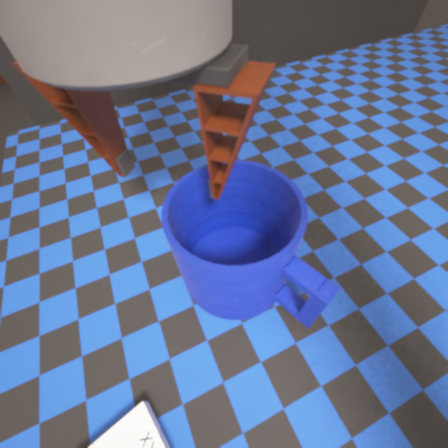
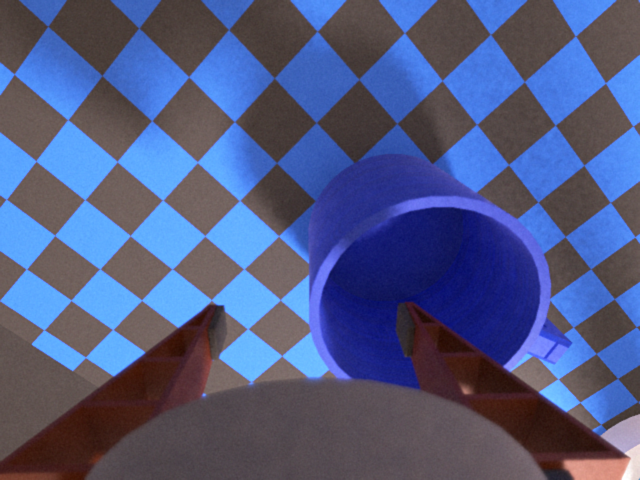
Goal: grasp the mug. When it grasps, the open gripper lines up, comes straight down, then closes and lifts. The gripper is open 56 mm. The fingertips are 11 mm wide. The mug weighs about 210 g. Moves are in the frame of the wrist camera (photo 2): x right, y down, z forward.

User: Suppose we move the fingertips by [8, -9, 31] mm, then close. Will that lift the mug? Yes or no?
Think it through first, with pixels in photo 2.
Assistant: Open fingertips: [263, 282] and [400, 281]
Their height above the table: 51 mm
Way in: clear.
The fingers overlap it by 26 mm from their tips.
Width at the pads: 4 mm
Once gripped, the pads press on it head-on.
Weight: about 210 g
Center of mass: [411, 263], 45 mm horizontally from the middle of where it's gripped
The pads can hold that.
Answer: Yes

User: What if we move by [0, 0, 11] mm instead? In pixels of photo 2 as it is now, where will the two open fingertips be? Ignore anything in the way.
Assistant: [234, 312] and [391, 310]

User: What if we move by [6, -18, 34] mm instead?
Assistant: [259, 260] and [394, 258]

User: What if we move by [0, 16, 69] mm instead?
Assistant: [258, 324] and [370, 322]

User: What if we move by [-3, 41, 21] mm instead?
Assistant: [231, 415] and [377, 412]
